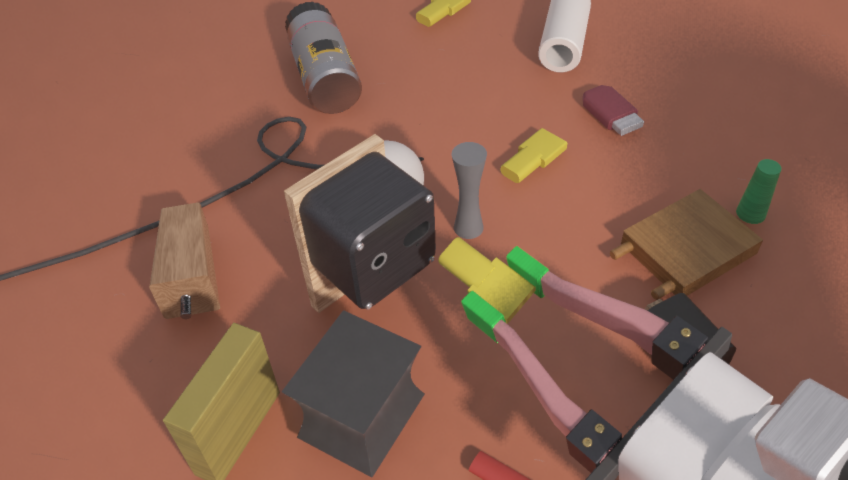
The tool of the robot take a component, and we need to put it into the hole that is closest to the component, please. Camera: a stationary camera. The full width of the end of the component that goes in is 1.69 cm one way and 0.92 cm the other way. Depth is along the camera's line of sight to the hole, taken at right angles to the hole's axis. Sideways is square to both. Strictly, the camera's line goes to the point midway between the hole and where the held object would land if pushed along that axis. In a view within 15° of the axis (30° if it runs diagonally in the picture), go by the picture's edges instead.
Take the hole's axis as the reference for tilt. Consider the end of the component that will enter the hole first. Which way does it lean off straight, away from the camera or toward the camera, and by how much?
Toward the camera, 9°
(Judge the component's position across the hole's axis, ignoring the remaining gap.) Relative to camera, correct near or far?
Near
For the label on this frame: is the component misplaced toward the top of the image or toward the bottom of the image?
Top
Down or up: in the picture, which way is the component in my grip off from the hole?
up
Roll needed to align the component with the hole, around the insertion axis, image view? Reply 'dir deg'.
cw 19
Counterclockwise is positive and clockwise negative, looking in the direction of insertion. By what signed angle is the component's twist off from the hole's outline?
+19°
